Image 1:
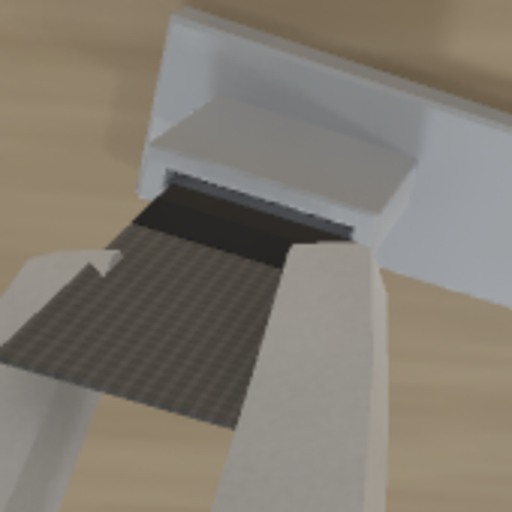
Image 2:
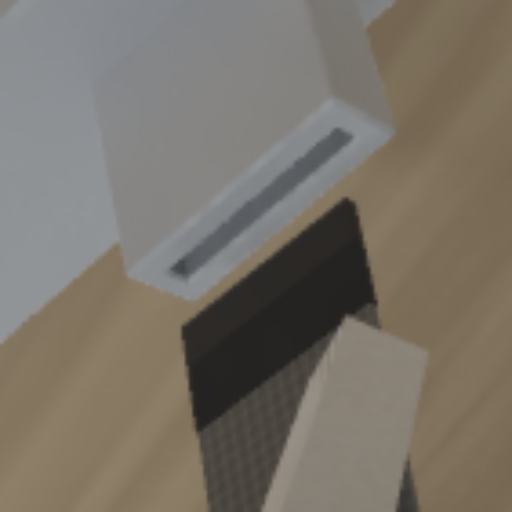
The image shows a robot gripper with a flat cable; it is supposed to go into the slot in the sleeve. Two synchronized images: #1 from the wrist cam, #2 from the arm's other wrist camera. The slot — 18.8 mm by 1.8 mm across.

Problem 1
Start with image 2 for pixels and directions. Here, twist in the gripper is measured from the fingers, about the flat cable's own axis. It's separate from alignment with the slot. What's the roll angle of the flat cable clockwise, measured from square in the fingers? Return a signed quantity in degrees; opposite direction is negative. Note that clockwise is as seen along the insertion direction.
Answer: +22

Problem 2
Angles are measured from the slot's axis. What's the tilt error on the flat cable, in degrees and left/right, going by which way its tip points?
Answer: 3° right

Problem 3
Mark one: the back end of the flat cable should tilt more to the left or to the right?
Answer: right

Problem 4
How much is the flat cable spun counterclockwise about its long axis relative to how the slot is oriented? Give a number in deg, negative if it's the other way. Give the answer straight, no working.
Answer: -1

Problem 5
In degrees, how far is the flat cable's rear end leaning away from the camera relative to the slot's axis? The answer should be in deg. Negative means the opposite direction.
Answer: -1

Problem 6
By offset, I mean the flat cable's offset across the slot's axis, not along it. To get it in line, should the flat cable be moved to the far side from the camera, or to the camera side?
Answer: To the camera side, 2 mm.

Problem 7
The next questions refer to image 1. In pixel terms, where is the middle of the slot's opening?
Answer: (257, 207)

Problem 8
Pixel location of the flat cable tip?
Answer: (264, 216)

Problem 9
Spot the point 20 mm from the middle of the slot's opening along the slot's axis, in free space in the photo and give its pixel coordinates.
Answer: (185, 279)

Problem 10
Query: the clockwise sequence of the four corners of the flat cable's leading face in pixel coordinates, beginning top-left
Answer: (171, 182), (356, 240), (354, 249), (170, 191)

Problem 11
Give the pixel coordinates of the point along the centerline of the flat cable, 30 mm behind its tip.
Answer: (147, 357)

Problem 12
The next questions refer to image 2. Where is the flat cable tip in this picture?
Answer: (266, 266)

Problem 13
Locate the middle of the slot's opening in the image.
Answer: (261, 207)

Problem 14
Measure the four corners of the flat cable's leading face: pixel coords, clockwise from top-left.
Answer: (180, 327), (345, 197), (355, 202), (191, 332)

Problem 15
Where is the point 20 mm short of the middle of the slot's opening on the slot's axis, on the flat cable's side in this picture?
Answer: (313, 421)

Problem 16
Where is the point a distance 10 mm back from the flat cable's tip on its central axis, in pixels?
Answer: (285, 370)

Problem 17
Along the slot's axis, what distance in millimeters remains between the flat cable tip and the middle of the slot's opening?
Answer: 4 mm

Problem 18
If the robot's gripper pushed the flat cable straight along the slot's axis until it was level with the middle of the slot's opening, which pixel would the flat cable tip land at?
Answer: (256, 225)

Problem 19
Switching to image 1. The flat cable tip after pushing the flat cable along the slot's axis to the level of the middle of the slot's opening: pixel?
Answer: (276, 203)
